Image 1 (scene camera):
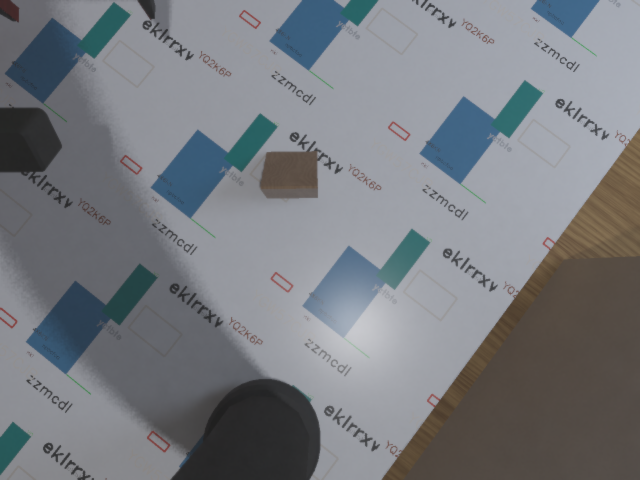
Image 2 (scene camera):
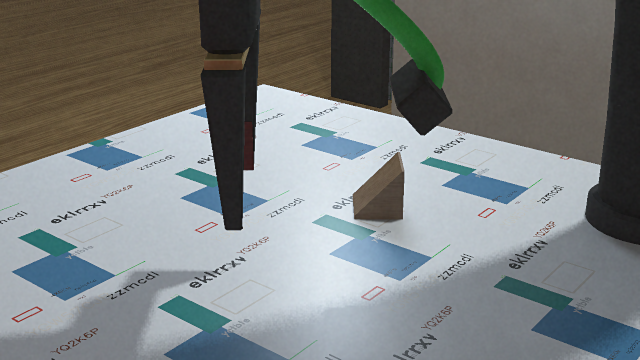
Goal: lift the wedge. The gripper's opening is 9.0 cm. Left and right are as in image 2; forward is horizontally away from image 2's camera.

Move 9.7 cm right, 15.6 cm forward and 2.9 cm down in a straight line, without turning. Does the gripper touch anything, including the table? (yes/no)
no
